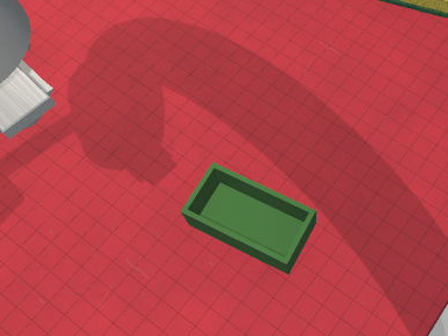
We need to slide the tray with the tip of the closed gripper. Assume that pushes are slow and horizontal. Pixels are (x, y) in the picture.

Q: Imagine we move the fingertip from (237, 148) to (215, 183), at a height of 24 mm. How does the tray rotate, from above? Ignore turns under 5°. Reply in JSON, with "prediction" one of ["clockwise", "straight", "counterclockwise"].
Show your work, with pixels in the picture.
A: In the picture, it goes mostly down.
The center of mass is at (251, 219). Projected to the push's height, it's at (249, 214).
The push's line passes left of the center of mass.
Pushing down, left of the center of mass, turns it counterclockwise.
Answer: {"prediction": "counterclockwise"}
